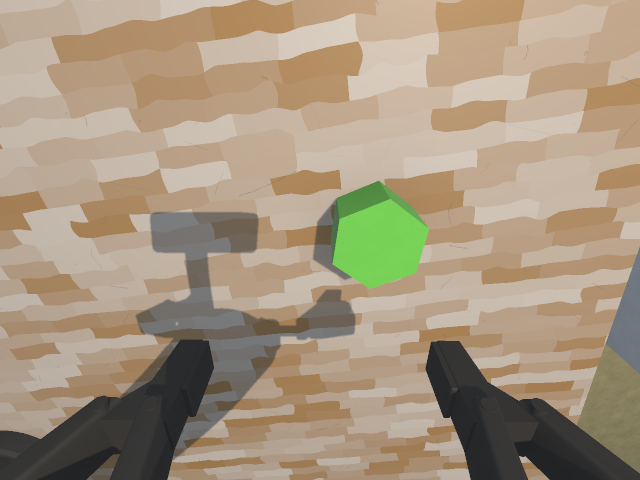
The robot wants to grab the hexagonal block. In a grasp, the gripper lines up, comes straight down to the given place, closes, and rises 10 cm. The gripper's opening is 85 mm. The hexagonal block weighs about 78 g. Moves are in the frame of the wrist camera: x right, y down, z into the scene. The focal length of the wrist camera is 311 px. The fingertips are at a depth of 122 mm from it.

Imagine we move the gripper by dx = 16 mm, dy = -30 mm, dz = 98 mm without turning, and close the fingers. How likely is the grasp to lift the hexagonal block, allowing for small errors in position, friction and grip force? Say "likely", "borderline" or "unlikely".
unlikely

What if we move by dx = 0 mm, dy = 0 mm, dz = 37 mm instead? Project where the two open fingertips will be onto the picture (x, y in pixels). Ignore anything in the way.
[236, 327] and [402, 328]

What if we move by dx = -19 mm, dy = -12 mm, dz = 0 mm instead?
[164, 323] and [380, 324]
